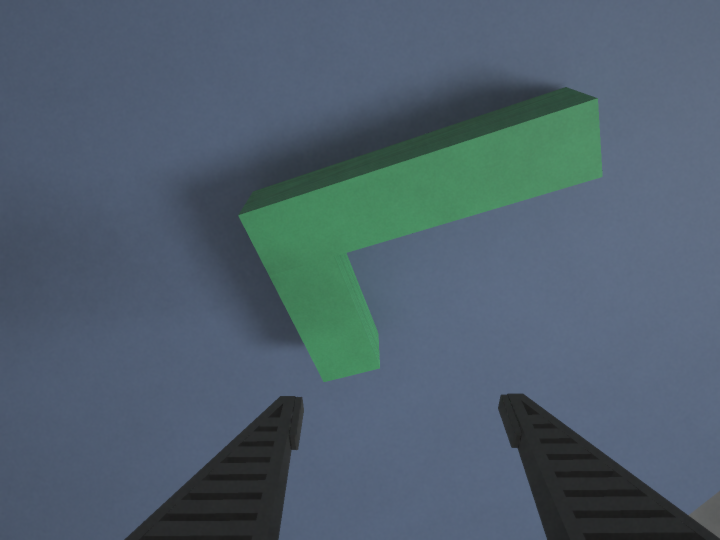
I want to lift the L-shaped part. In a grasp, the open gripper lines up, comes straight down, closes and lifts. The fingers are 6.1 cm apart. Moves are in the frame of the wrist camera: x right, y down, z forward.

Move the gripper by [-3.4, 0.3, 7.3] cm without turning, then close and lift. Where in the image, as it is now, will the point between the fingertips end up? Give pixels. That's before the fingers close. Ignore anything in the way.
[315, 362]

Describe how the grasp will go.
A finger catches its edge, and pushes it aside.

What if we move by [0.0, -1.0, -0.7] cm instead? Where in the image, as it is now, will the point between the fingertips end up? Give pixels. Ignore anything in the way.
[402, 376]

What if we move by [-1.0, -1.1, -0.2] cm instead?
[368, 366]
